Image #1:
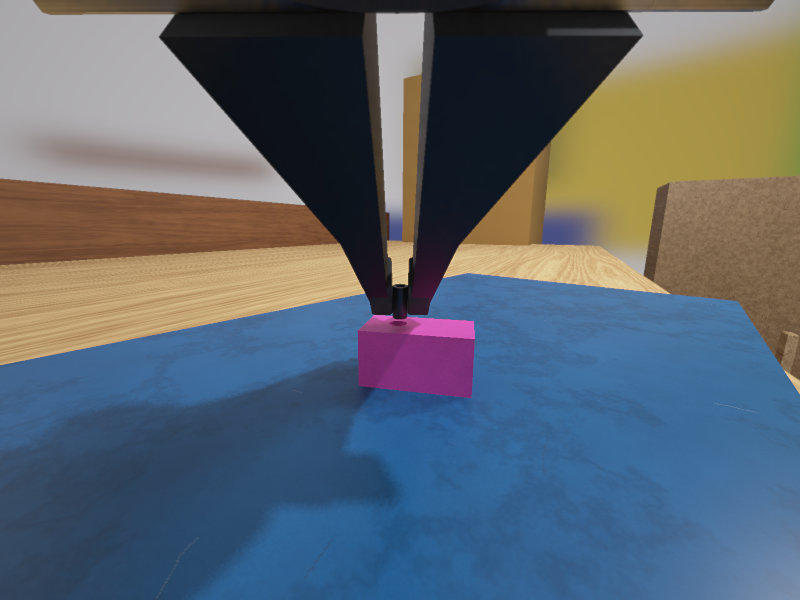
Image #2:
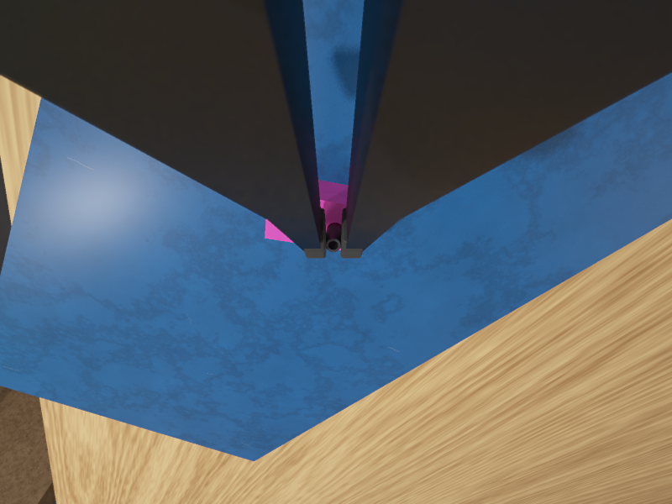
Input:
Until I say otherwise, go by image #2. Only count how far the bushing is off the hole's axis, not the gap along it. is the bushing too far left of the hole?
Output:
yes
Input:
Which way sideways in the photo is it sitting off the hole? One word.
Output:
left
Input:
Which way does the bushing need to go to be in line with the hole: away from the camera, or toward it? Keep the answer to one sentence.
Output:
It needs to go away from the camera.
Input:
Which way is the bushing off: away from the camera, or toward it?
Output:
toward
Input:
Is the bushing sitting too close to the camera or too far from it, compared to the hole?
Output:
Too close
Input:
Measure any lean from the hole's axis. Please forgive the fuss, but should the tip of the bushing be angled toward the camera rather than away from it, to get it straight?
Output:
Yes
